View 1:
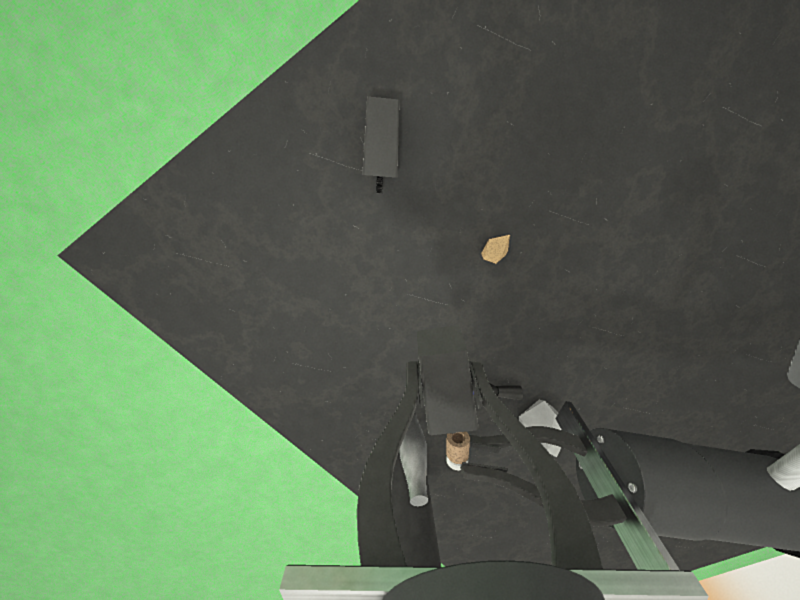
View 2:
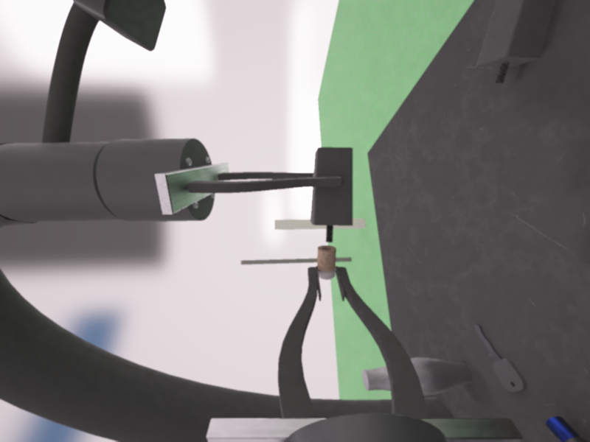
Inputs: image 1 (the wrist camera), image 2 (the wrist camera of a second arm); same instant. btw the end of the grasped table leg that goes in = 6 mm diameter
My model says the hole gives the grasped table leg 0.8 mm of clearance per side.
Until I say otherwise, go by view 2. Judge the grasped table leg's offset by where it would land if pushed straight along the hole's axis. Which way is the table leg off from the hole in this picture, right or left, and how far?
Right, 1.7 mm
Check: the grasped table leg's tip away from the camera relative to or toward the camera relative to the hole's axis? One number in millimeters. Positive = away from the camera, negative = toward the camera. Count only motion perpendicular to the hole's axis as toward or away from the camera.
3.7
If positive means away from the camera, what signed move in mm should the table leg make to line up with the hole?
-3.7 mm
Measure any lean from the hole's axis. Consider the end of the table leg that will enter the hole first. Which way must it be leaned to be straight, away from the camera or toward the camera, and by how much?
Away from the camera, 7°
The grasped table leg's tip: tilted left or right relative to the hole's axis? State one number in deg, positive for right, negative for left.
0
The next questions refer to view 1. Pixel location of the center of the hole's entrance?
(458, 437)
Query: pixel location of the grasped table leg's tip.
(452, 430)
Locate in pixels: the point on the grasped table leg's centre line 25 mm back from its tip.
(448, 401)
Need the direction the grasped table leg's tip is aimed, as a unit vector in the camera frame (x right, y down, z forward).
[0.17, 0.88, 0.43]
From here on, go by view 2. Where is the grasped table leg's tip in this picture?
(329, 241)
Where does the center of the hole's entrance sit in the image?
(326, 248)
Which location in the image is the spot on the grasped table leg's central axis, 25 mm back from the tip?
(330, 210)
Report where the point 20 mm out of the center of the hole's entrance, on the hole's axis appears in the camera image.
(327, 223)
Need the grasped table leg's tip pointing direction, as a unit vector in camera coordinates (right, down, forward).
[-0.02, 0.99, 0.12]
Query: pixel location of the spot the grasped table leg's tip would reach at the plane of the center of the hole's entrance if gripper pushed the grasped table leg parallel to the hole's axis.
(329, 246)
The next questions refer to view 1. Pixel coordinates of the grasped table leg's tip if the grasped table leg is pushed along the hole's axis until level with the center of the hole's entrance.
(452, 434)
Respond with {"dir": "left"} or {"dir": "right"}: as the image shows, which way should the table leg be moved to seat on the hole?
{"dir": "right"}
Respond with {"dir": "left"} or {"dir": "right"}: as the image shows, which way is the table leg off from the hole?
{"dir": "left"}
